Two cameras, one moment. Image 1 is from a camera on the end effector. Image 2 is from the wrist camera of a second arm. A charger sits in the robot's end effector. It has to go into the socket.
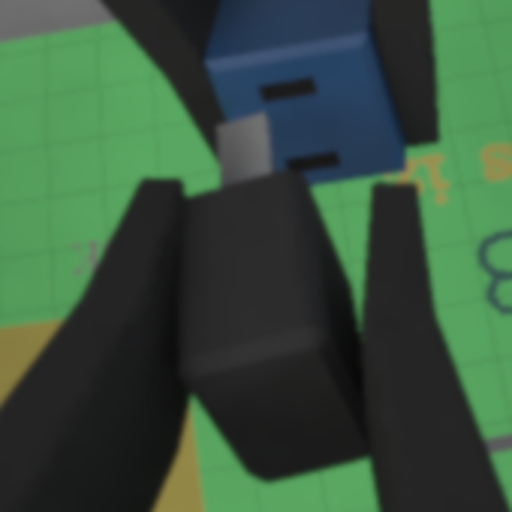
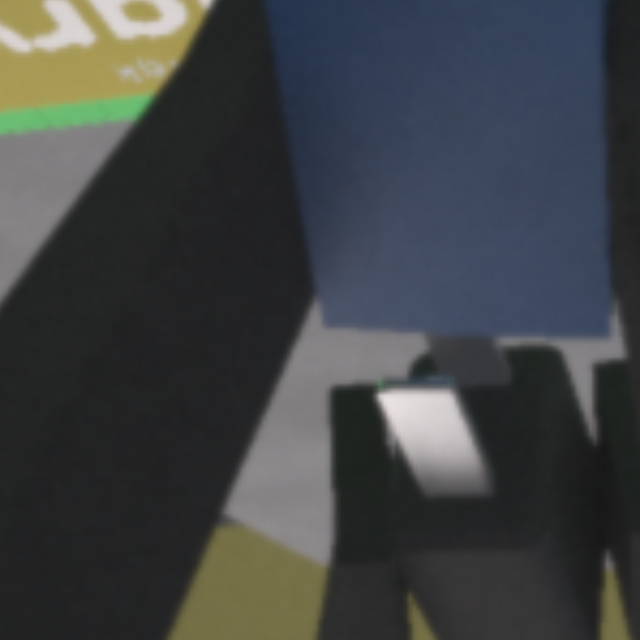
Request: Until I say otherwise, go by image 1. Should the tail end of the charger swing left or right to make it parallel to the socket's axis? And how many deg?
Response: left, 10°
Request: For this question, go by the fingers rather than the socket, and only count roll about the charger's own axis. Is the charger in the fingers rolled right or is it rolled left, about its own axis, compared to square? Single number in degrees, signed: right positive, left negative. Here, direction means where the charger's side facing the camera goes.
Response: -13
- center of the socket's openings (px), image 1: [300, 127]
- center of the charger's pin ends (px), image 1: [258, 157]
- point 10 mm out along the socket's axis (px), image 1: [294, 175]
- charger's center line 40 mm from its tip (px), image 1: [285, 411]
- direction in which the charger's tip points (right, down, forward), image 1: [-0.20, -0.59, 0.78]
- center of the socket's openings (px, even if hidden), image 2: [470, 238]
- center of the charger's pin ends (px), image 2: [424, 324]
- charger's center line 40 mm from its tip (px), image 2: [530, 573]
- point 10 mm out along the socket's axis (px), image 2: [479, 323]
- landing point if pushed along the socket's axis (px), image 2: [415, 254]
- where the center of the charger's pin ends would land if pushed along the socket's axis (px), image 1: [265, 119]
